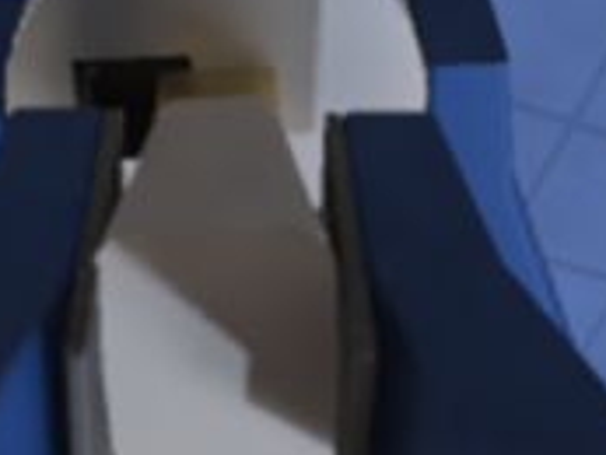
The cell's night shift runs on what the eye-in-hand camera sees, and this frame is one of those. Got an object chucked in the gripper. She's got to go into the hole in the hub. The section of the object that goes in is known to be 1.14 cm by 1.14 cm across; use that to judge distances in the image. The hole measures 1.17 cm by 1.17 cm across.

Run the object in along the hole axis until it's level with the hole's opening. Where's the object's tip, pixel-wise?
(221, 114)
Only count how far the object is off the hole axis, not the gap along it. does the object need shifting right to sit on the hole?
no
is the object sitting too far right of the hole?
yes
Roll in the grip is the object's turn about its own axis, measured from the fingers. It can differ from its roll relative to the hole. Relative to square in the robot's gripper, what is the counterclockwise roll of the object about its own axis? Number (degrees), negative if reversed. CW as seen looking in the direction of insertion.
4
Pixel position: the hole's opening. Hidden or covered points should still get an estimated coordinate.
(135, 109)
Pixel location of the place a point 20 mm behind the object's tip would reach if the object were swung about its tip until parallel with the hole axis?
(219, 238)
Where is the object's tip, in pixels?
(221, 115)
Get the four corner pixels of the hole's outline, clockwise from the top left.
(72, 61), (189, 56), (196, 155), (84, 160)
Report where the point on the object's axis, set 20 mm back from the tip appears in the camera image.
(220, 239)
